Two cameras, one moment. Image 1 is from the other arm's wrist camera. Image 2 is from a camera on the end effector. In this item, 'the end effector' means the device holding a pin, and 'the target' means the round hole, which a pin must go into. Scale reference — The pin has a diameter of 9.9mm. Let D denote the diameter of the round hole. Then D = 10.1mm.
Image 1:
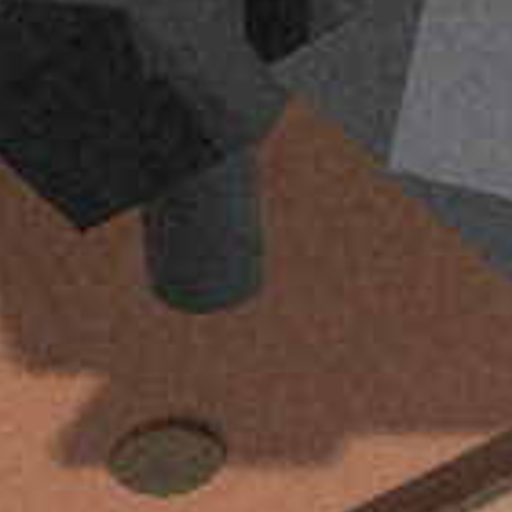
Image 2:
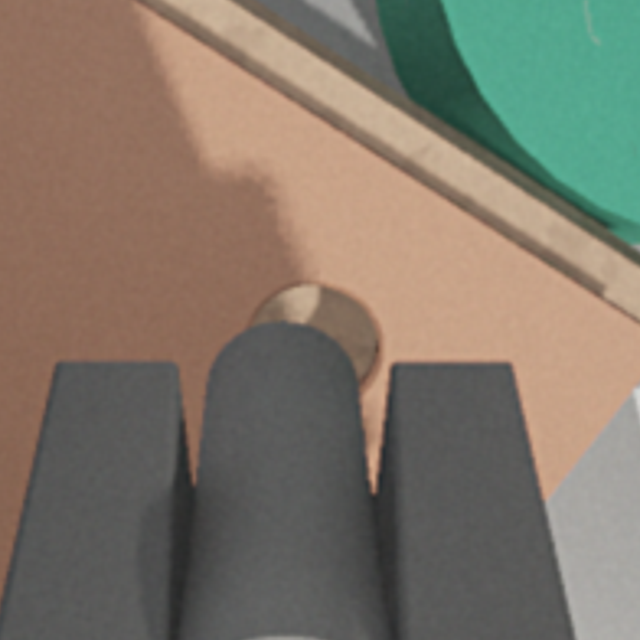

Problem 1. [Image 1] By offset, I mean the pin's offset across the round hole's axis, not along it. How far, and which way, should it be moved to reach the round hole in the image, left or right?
5 mm left
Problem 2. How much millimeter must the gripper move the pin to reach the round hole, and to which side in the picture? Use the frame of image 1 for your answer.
5 mm to the left
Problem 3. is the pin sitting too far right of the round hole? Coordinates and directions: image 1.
yes
